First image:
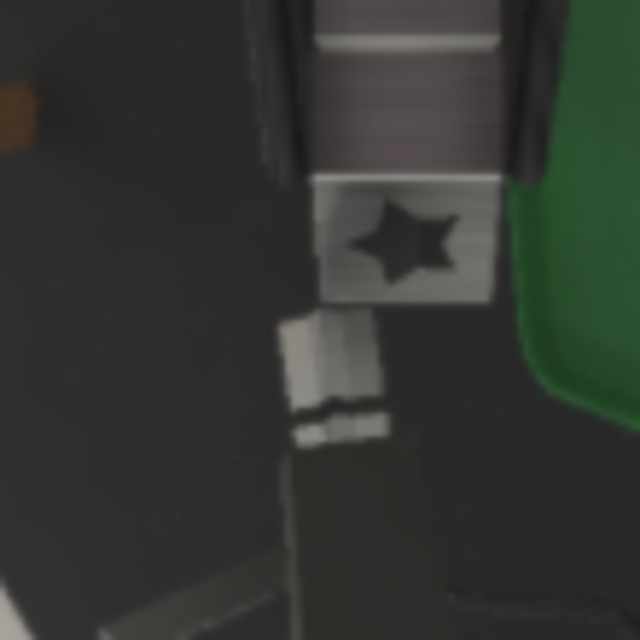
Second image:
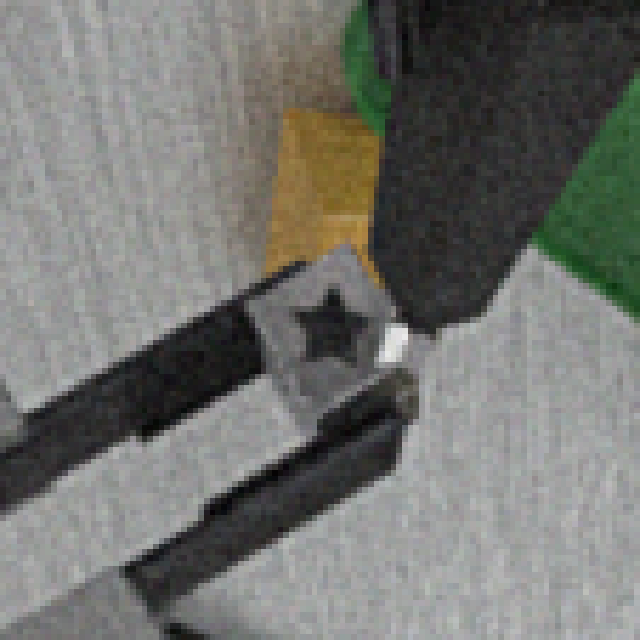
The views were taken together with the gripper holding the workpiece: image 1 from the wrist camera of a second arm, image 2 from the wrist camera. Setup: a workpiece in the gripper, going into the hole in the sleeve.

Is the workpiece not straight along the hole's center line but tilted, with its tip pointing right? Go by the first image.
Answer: no

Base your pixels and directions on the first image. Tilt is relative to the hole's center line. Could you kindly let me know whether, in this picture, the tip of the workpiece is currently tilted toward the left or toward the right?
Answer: The tip is tilted toward the left.

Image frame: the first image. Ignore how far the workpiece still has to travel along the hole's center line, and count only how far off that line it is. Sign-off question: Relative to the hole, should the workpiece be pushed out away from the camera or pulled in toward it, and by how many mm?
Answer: In toward the camera, 7 mm

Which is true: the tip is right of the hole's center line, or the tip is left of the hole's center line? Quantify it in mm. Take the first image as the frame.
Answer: left, 9 mm

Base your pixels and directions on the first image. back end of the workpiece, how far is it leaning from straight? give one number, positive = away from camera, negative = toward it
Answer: +24.0°
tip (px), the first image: [328, 319]
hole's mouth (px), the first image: [407, 244]
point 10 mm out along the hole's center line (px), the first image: [407, 327]
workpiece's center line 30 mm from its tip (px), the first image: [365, 593]
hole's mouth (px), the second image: [331, 329]
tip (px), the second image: [400, 347]
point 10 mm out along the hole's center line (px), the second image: [327, 303]
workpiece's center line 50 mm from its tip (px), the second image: [501, 79]
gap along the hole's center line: 4 mm
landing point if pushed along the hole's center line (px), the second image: [400, 356]
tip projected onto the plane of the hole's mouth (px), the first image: [328, 289]

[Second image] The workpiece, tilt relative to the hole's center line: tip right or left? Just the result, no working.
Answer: left
